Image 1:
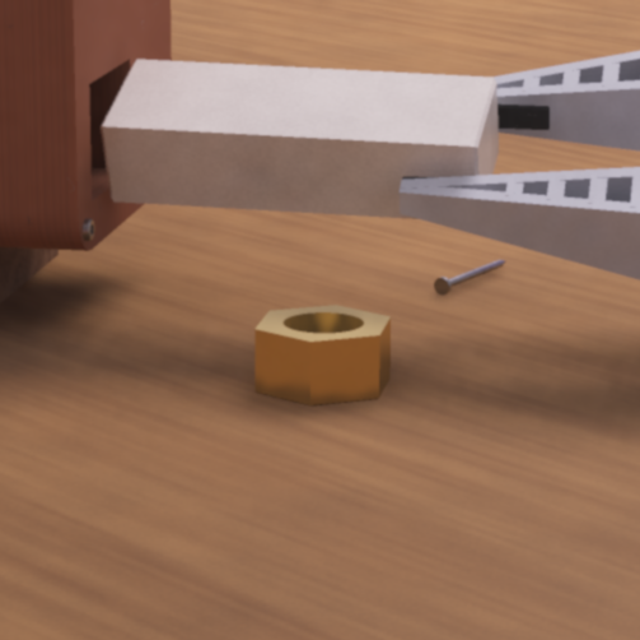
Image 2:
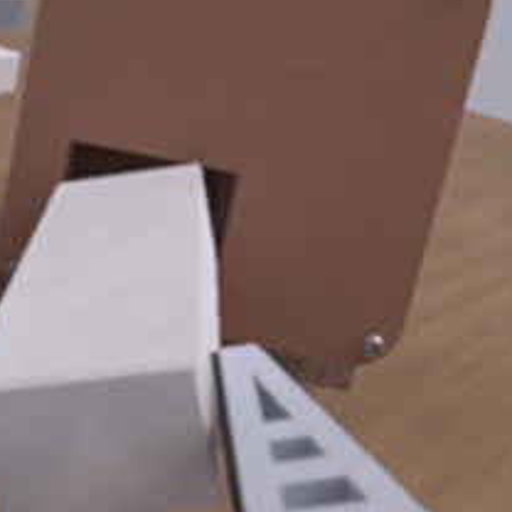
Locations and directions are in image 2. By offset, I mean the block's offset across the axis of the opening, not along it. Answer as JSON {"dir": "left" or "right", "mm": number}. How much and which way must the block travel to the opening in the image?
{"dir": "right", "mm": 1}
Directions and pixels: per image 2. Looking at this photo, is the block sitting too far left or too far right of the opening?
It's sitting too far left.
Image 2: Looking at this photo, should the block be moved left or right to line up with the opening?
It should be moved right.
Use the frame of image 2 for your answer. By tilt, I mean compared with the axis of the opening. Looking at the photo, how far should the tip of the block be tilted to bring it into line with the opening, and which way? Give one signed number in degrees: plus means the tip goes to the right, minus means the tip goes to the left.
-2°
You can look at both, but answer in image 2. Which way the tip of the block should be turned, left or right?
It should be turned to the left.
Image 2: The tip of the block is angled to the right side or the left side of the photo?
It is angled to the right side.
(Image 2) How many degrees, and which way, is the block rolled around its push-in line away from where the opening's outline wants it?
21° counterclockwise.
